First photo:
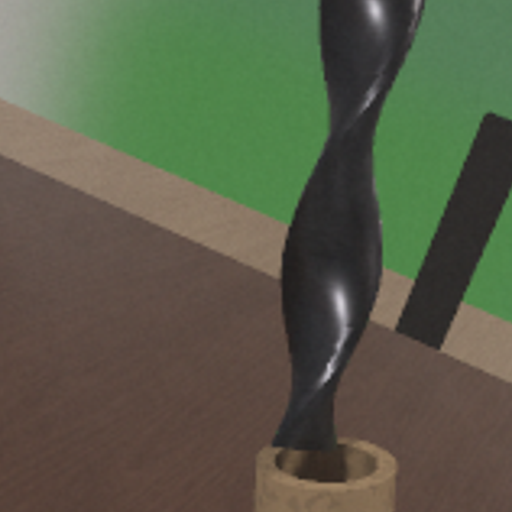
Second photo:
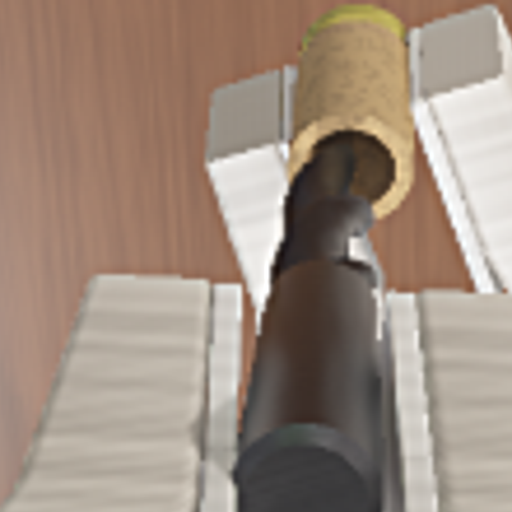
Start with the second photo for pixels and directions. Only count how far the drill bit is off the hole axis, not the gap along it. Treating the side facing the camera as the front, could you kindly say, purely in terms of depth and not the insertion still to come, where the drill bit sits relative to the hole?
Behind it

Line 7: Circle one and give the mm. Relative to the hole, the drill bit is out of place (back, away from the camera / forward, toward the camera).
Back, away from the camera, 0.8 mm

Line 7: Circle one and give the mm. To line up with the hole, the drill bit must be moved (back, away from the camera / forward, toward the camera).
Forward, toward the camera, 0.8 mm

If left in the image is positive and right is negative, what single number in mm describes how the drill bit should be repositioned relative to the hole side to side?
-1.5 mm

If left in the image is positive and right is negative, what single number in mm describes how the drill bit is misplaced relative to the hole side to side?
+1.5 mm

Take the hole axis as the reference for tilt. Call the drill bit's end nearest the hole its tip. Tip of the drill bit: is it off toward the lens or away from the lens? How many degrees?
Away from the lens, 18°
